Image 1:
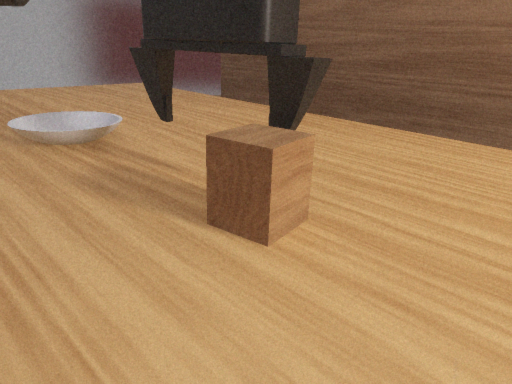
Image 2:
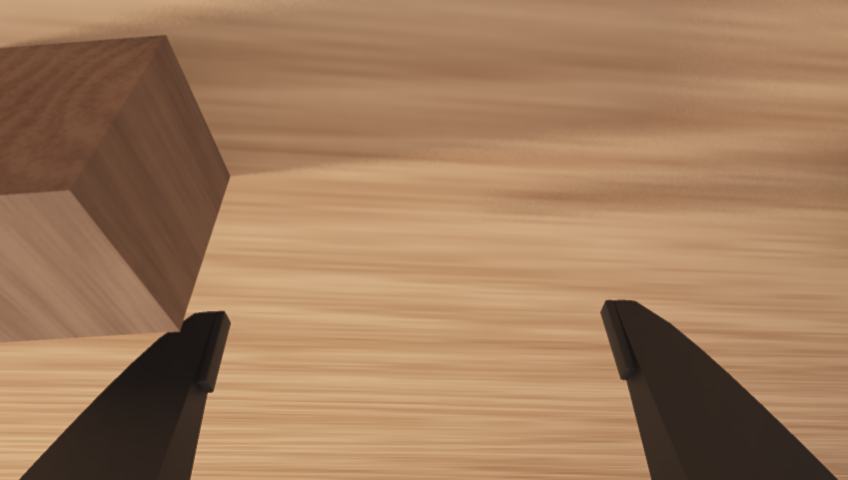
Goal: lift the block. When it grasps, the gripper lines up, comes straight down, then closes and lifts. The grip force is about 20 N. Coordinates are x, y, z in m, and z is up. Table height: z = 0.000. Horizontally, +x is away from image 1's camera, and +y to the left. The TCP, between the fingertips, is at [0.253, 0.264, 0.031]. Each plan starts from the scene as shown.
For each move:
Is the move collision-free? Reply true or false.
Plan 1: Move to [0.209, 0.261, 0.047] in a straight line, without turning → false
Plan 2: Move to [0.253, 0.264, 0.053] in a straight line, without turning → true
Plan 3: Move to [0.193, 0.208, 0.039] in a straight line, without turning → true
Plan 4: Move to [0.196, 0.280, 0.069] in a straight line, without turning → false
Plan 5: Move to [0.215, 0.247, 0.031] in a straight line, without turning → false
